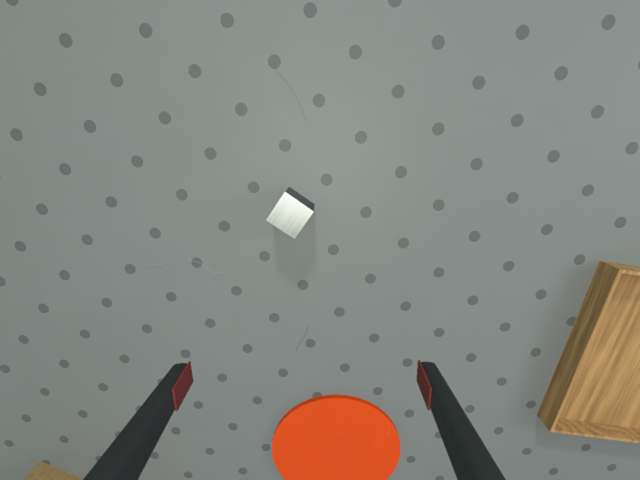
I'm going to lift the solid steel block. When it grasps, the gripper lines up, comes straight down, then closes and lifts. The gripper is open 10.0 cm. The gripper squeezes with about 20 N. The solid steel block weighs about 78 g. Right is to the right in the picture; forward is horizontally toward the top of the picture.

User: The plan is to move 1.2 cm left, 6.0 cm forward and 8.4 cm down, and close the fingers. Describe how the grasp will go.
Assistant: It's held firmly, and lifts cleanly.

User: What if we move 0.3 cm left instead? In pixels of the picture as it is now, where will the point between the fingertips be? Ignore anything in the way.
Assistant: [296, 370]

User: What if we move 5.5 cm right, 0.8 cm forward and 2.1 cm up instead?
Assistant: [446, 391]

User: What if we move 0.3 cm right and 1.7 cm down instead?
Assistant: [311, 348]

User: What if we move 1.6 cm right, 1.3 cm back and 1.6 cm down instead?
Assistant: [338, 371]
